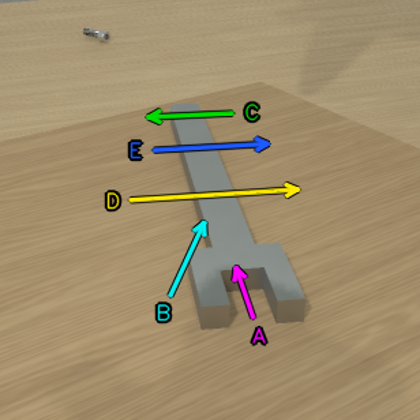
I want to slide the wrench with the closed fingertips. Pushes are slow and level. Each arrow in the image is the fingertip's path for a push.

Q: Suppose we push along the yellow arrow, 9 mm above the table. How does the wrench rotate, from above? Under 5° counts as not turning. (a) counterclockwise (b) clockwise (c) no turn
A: a
